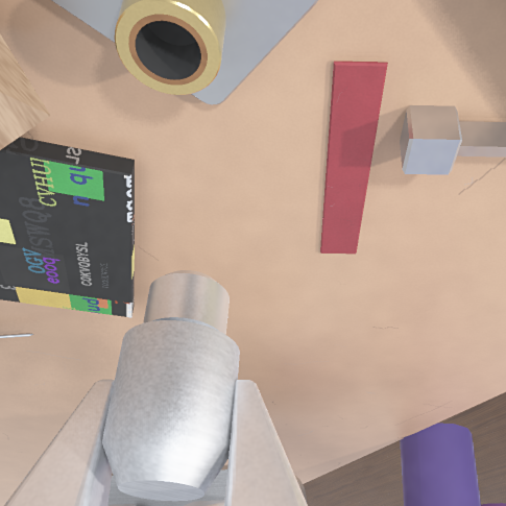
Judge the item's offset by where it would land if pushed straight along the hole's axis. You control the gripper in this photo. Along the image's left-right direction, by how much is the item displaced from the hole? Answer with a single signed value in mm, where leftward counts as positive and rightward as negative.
-12.7 mm
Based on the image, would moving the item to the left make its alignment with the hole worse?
No
